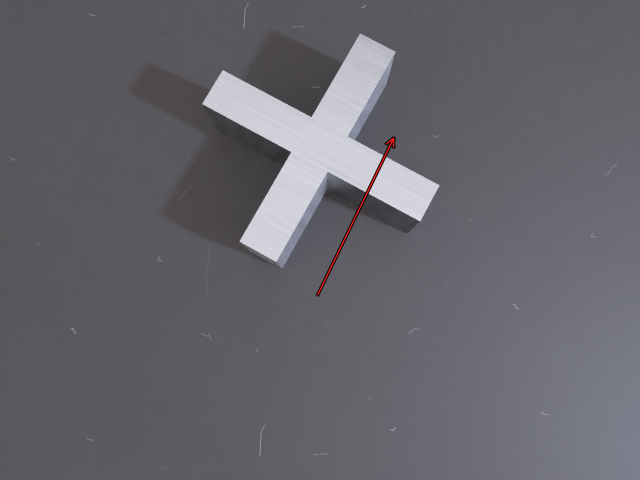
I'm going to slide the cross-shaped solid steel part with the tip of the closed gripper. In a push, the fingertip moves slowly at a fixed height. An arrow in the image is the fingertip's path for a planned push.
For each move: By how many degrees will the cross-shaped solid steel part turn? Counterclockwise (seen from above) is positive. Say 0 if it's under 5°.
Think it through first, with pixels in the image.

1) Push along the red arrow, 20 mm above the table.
Center of mass: (319, 155)
Path: (317, 294) to (393, 138)
Looking along the push, its line passes 26 mm right of the center of mass.
Pushing on the right turns it counterclockwise.
Answer: 40
